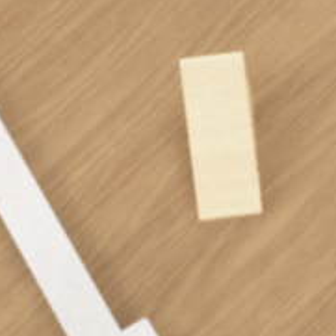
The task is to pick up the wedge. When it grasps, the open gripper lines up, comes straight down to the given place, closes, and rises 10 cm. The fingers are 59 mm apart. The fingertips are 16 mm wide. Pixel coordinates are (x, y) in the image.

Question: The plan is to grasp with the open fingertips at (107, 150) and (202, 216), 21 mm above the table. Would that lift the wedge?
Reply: No.
